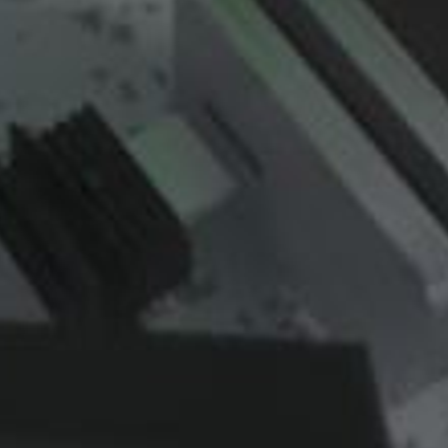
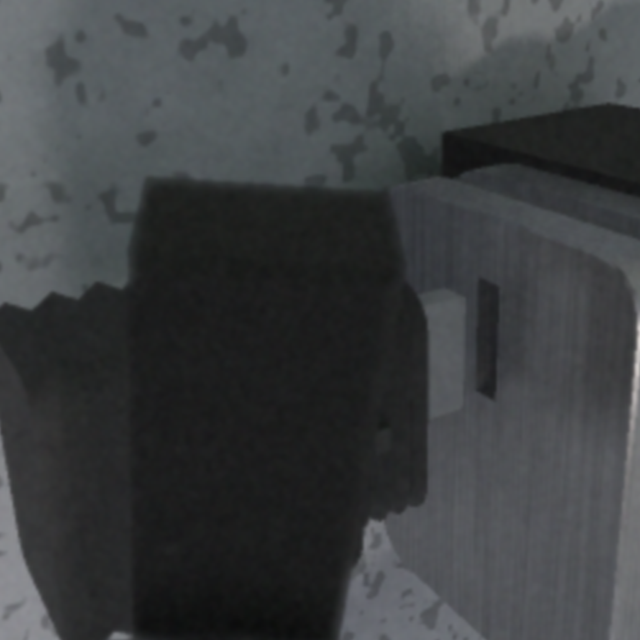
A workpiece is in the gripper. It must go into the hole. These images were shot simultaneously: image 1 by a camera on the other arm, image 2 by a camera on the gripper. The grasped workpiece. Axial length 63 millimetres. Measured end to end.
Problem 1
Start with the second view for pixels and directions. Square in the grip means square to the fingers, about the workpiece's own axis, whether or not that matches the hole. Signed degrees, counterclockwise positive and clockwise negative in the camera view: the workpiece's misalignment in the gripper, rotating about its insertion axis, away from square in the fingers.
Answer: 15°

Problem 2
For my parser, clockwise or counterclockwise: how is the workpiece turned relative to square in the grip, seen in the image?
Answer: counterclockwise

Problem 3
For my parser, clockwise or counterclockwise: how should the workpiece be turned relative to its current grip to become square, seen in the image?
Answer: clockwise
